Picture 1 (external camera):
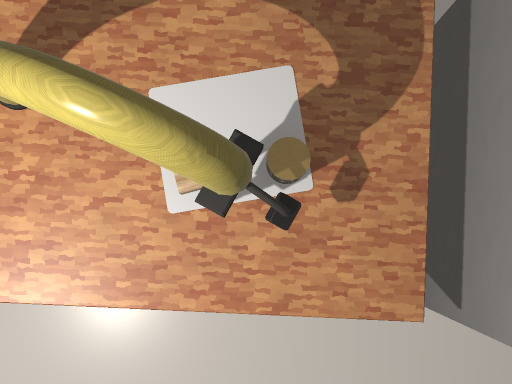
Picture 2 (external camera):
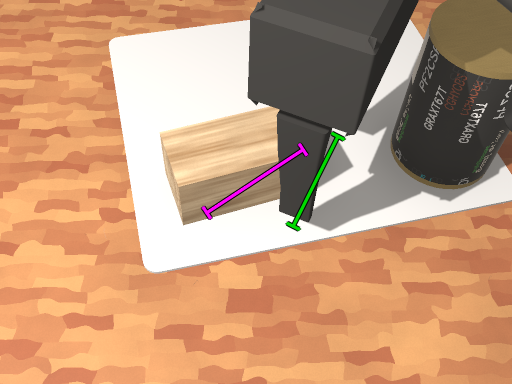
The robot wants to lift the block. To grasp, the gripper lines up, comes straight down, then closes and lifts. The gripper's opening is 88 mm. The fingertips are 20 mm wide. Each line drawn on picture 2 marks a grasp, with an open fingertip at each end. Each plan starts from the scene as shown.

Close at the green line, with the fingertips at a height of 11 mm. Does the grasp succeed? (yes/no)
no

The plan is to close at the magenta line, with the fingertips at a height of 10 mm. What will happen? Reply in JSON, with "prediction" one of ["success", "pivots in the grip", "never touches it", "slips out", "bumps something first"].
{"prediction": "bumps something first"}
